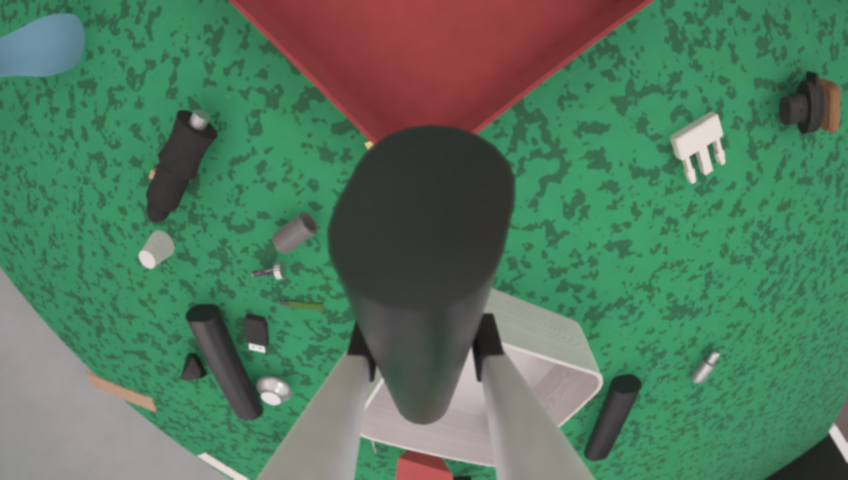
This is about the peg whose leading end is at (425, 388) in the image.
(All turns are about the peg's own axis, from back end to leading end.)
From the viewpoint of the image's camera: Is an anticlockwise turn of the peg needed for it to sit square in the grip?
yes
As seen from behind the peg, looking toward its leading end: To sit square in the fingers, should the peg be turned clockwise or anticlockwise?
anticlockwise
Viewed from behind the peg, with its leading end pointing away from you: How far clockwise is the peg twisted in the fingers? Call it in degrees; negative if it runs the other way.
17
